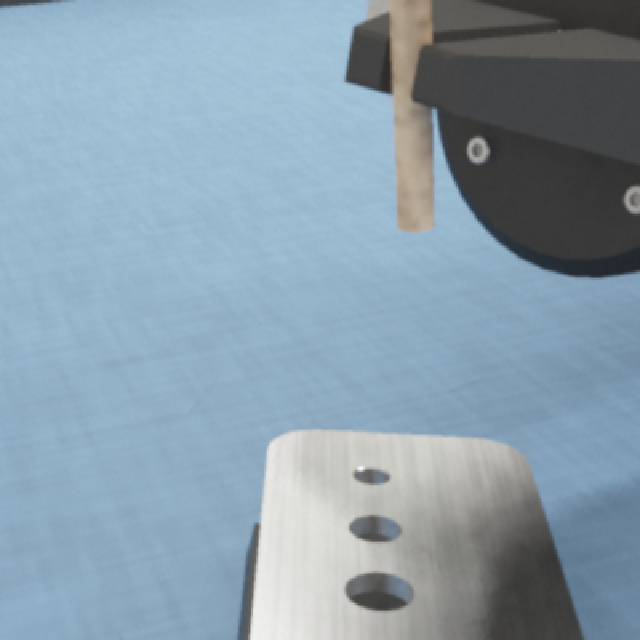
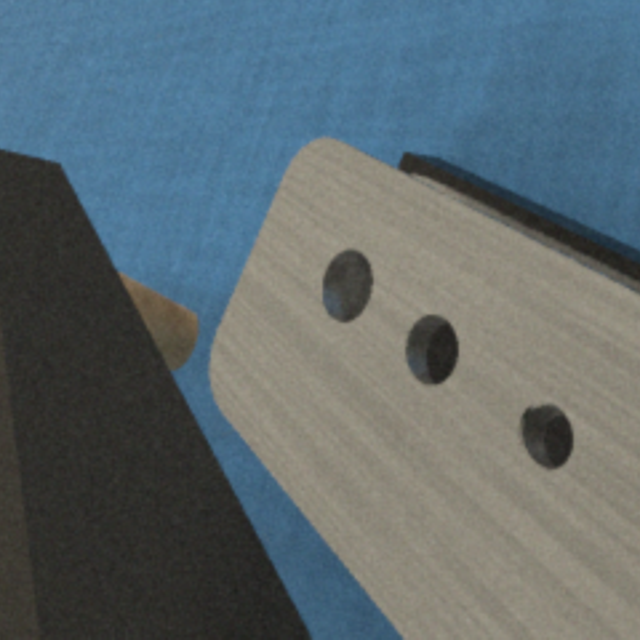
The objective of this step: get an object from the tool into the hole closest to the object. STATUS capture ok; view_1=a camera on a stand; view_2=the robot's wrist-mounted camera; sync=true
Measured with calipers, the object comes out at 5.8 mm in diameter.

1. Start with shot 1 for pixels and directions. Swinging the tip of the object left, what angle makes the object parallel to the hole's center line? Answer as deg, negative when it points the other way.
6
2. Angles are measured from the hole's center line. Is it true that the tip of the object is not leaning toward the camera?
Yes
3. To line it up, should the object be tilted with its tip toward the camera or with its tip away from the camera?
Tilt it 5° with its tip toward the camera.
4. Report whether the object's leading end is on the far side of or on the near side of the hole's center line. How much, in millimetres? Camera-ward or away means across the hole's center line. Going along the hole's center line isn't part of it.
0.3 mm to the near side
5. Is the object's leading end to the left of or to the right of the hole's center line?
Right
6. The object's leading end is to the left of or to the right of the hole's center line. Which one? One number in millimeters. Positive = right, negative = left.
3.6
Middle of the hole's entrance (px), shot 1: (371, 475)
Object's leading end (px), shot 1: (415, 225)
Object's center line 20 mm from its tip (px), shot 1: (412, 95)
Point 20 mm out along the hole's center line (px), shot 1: (380, 368)
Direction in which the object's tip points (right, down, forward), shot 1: [0.03, 0.84, 0.54]
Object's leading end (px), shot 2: (180, 340)
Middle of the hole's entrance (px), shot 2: (545, 435)
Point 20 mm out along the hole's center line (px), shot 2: (397, 381)
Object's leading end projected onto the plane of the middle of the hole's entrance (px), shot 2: (527, 462)
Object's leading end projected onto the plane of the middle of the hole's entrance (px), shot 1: (392, 478)
